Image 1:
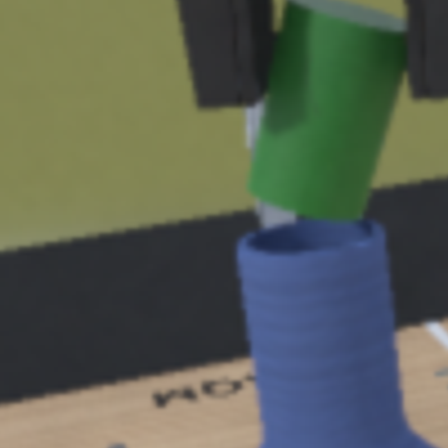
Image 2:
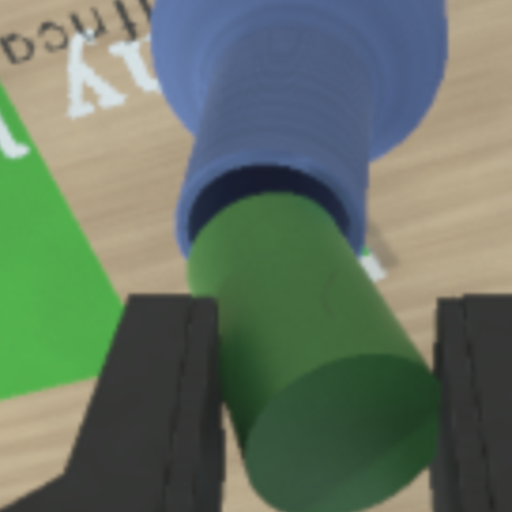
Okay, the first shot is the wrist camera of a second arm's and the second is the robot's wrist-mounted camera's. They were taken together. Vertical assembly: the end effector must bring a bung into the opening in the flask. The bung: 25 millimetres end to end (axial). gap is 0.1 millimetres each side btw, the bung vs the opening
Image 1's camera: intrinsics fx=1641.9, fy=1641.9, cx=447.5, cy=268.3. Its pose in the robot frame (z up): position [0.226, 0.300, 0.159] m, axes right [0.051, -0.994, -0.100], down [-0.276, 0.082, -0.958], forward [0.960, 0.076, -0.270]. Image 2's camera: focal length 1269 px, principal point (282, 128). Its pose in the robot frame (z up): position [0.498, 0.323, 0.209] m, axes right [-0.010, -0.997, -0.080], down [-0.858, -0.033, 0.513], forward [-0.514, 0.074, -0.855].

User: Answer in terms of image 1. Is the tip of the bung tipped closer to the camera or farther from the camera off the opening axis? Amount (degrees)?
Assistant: Farther, 3 degrees
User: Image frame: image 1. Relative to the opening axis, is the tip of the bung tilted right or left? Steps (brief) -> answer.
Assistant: Tip at (305, 200)
20 mm back along its center line: (343, 47)
If it were straight, that would be at (284, 42)
The difference has a component of 57.8 px right
At about 8.16 px/mm, that's 57.8 / 8.16 = 7.1 mm
Its rear end leans asin(7.1 / 20) = 21° that way, so its tip points left
So: Left
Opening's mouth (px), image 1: (309, 235)
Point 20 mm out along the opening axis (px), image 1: (290, 79)
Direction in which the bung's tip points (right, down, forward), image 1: [-0.26, 0.93, 0.27]
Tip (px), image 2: (264, 261)
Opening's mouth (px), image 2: (269, 233)
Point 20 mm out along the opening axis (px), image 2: (247, 373)
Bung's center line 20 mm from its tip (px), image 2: (330, 401)
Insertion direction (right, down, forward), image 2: [0.08, -0.51, 0.85]
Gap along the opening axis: 4.5 mm
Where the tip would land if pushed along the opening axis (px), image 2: (268, 233)
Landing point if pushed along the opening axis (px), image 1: (309, 235)
